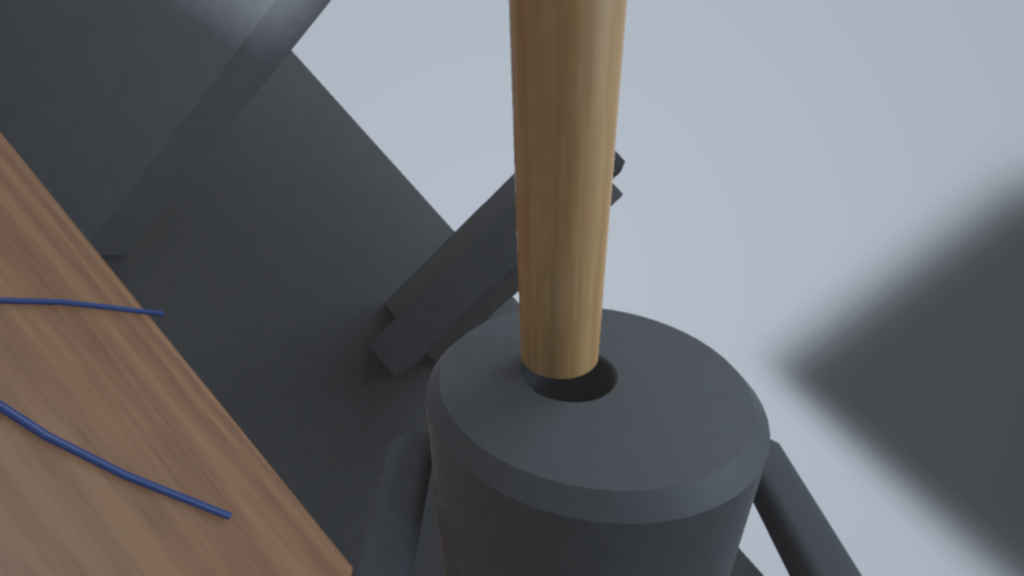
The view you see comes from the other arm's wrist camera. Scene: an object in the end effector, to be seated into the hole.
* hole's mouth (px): x=568, y=371
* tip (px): x=559, y=352
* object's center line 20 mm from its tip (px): x=562, y=203
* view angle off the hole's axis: 57°
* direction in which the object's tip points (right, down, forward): [0.04, 0.88, 0.47]
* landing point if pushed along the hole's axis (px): x=558, y=366
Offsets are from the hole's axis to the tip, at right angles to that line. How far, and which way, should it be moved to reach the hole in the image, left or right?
1 mm right
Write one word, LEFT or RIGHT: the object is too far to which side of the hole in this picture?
LEFT
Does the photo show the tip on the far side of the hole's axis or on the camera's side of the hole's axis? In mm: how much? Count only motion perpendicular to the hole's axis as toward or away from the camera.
1 mm to the far side
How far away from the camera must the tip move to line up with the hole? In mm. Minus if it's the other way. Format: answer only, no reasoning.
-1
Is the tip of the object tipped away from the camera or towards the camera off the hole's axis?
away
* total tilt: 7°
